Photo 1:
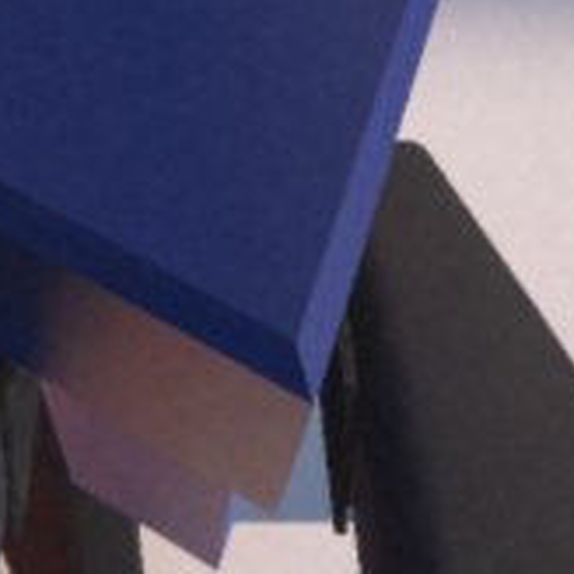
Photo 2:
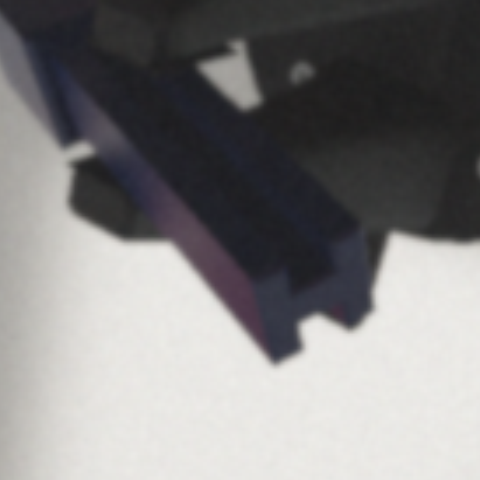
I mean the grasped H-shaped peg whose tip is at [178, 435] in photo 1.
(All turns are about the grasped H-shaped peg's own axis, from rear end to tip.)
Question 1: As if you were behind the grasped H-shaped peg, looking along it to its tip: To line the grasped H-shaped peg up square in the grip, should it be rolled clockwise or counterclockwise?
Counterclockwise
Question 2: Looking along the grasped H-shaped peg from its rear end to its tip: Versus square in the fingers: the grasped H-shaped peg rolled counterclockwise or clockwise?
Clockwise
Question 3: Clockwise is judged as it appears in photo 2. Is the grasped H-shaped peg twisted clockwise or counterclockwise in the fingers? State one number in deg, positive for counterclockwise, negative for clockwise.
25
